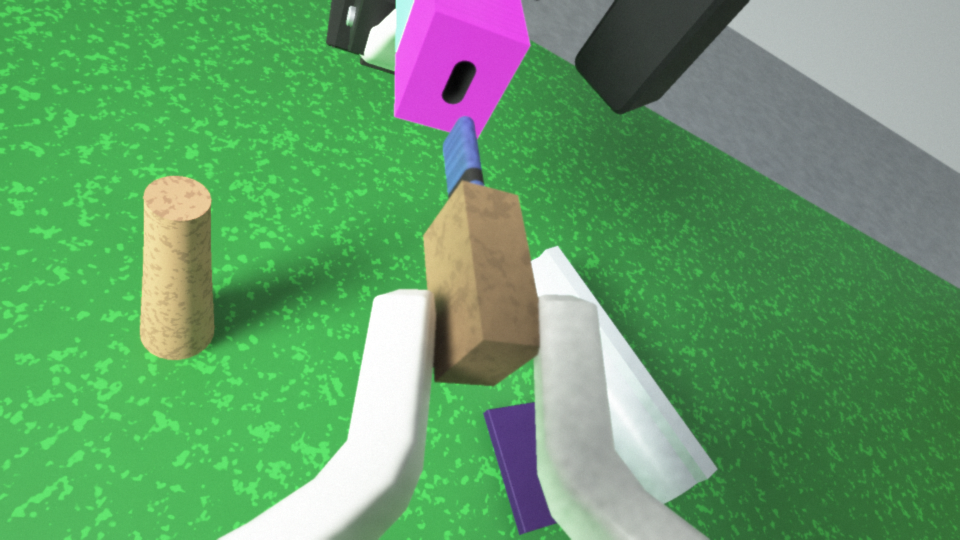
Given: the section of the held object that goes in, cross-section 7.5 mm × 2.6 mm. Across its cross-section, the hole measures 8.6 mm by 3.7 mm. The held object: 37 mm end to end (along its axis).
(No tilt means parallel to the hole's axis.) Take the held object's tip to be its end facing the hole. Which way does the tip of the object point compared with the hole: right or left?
Left

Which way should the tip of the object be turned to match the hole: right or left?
Right

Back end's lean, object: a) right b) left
a

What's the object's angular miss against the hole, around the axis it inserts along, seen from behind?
4 degrees clockwise

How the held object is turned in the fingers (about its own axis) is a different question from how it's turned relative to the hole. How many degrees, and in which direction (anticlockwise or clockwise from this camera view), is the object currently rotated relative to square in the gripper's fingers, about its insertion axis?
28°, clockwise

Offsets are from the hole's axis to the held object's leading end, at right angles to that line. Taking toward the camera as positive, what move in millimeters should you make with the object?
1.6 mm

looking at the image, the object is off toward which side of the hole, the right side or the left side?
the left side

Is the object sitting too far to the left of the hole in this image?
Yes

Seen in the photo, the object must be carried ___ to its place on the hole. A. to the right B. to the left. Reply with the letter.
A
